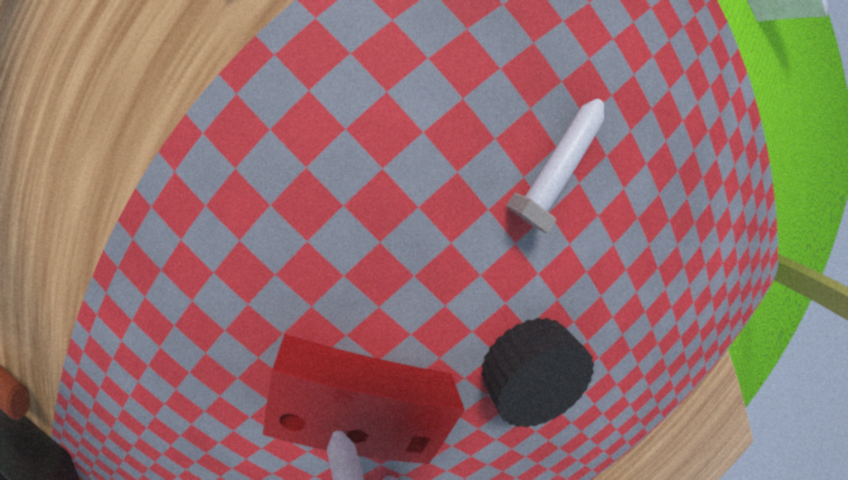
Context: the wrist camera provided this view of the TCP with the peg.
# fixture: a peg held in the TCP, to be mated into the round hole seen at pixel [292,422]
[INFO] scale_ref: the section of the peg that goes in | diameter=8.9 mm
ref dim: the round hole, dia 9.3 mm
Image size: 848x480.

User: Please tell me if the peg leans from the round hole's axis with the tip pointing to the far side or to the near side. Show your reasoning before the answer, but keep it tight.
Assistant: Tip at (337, 433)
10 mm back along its center line: (344, 461)
If it were straight, that would be at (337, 457)
The difference has a component of 4.2 px to the far side
At about 1.82 px/mm, that's 4.2 / 1.82 = 2.3 mm
Its back end leans asin(2.3 / 10) = 13° that way, so its tip points to the near side
Answer: Near side
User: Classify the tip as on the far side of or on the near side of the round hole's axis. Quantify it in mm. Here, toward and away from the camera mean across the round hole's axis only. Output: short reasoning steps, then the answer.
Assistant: Tip at (337, 433), round hole at (292, 422)
Gap along the axis ≈ 8.3 mm
Pushed straight in, it lands at (338, 414)
Its miss has a component of 15.4 px to the near side
Scale that way ≈ 1.86 px/mm
Offset = 15.4 / 1.86 = 8.3 mm
Answer: 8.3 mm to the near side
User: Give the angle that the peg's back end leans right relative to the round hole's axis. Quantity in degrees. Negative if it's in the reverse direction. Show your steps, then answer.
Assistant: Tip at (337, 433)
10 mm back along its center line: (344, 461)
If it were straight, that would be at (337, 457)
The difference has a component of 7.9 px right
At about 3.36 px/mm, that's 7.9 / 3.36 = 2.4 mm
Its back end leans asin(2.4 / 10) = 14° that way, so its tip points left
Answer: +14
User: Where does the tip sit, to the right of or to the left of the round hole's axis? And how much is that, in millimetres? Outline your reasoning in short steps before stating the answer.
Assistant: Tip at (337, 433), round hole at (292, 422)
Gap along the axis ≈ 8.3 mm
Pushed straight in, it lands at (338, 414)
Its miss has a component of 45.0 px right
Scale that way ≈ 2.94 px/mm
Offset = 45.0 / 2.94 = 15.3 mm
Answer: 15.3 mm right
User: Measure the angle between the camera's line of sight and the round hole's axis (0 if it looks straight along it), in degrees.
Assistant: 50
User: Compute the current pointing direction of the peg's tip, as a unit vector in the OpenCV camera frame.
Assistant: [-0.32, -0.55, 0.78]
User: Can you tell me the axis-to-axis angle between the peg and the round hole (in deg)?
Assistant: 19
